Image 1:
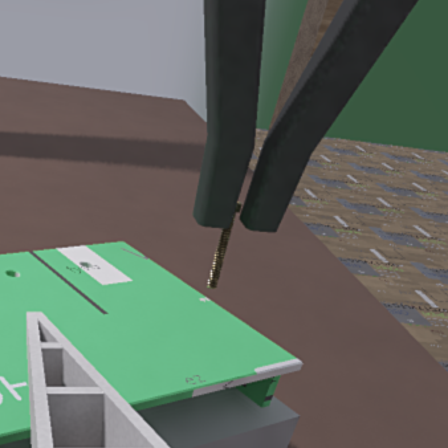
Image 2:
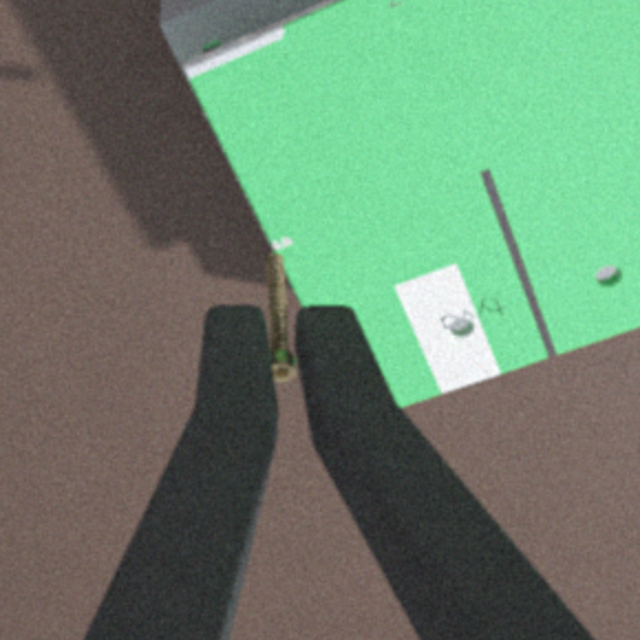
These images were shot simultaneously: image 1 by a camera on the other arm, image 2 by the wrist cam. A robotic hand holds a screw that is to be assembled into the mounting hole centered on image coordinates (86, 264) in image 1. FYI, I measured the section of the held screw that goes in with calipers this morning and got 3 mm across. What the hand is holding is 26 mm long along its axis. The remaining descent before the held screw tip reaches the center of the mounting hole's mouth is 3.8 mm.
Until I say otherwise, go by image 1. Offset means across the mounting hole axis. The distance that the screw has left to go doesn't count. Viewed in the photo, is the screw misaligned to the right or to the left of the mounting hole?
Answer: Right

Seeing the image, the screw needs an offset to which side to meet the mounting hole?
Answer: The left

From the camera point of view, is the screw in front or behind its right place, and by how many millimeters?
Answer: In front, 5.3 mm

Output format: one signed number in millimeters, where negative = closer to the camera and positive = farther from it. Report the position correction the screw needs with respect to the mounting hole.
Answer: 5.3

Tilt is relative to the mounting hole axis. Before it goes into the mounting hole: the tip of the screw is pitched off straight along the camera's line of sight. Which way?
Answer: Toward the lens
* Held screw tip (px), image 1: [211, 287]
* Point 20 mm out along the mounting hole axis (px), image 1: [98, 204]
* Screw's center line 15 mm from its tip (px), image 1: [224, 239]
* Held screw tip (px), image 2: [275, 258]
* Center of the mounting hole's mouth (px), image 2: [461, 328]
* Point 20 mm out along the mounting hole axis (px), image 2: [488, 401]
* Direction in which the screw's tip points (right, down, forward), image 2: [0.04, -0.62, 0.79]
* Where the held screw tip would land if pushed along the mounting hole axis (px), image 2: [273, 247]
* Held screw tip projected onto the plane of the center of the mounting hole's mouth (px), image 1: [208, 298]

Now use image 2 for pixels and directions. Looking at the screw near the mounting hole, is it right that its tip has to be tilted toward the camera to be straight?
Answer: No

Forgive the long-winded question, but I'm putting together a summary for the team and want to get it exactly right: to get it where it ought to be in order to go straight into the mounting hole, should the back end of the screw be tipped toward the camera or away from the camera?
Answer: Toward
